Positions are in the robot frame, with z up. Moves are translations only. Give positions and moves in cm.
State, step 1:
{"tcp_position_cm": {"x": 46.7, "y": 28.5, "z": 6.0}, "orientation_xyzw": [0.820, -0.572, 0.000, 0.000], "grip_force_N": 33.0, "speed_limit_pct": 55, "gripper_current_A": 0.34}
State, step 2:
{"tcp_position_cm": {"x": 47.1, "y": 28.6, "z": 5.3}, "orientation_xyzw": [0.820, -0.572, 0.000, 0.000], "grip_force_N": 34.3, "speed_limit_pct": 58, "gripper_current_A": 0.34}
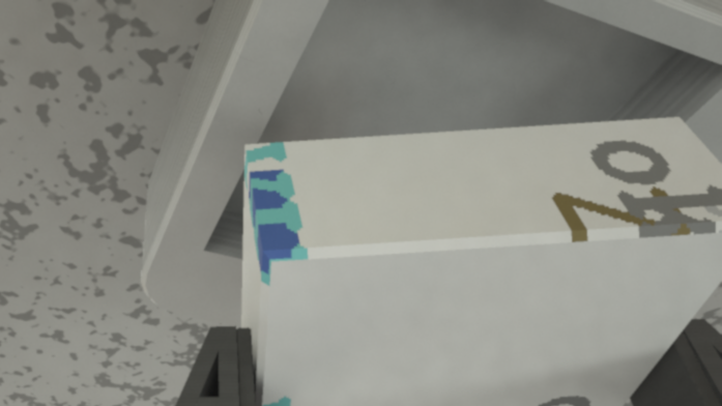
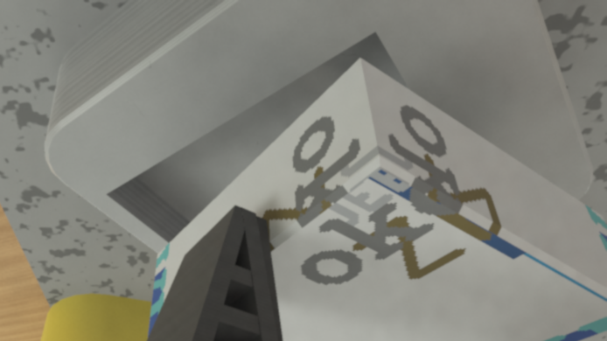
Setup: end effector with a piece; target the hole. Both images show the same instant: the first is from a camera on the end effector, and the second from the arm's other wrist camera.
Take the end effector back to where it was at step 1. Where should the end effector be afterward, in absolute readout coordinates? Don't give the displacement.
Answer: {"x": 46.7, "y": 28.5, "z": 6.0}
